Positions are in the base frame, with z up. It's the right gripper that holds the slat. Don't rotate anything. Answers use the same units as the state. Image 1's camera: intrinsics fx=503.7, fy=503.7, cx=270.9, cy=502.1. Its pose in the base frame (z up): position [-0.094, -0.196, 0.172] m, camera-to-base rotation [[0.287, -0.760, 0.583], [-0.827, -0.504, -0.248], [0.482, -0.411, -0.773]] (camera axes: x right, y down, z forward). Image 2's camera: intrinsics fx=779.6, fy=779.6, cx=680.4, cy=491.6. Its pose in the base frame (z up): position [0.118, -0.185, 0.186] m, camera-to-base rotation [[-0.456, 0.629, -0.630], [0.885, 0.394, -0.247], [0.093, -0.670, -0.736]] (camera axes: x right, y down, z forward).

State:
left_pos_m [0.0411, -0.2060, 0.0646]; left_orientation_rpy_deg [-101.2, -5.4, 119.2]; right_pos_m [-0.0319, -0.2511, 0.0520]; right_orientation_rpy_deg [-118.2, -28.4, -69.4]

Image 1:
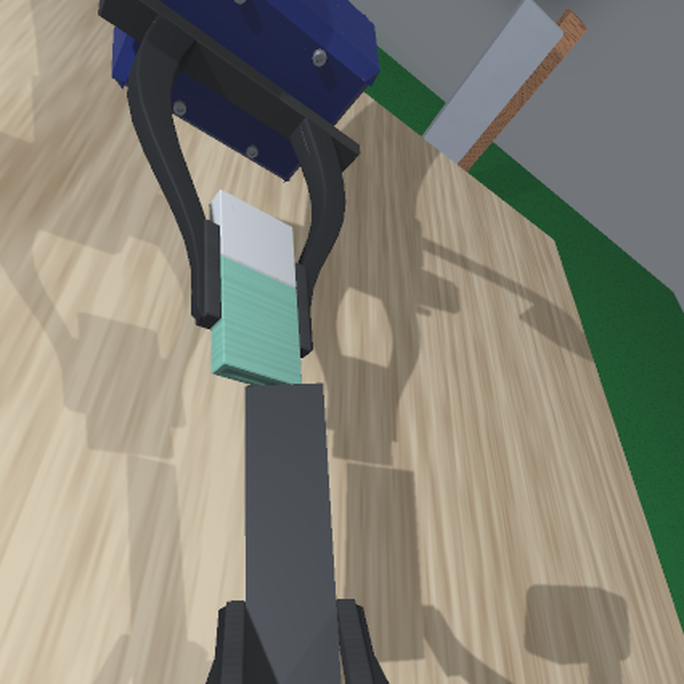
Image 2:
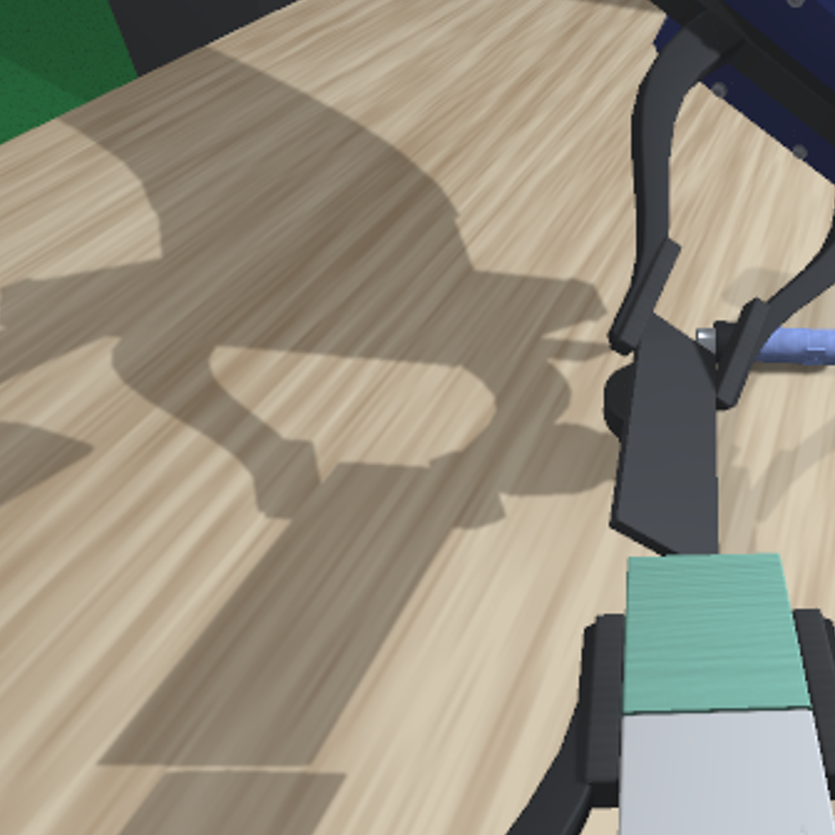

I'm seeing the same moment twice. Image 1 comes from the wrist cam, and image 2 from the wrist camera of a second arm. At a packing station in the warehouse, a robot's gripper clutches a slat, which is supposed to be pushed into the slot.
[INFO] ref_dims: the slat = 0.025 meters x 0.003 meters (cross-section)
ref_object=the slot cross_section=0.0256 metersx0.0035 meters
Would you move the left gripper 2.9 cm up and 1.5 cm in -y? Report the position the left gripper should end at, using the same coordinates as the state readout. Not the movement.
[0.0411, -0.2210, 0.0936]

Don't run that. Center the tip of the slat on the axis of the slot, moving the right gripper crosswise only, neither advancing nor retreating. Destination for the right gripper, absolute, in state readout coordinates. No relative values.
[-0.0352, -0.2440, 0.0495]
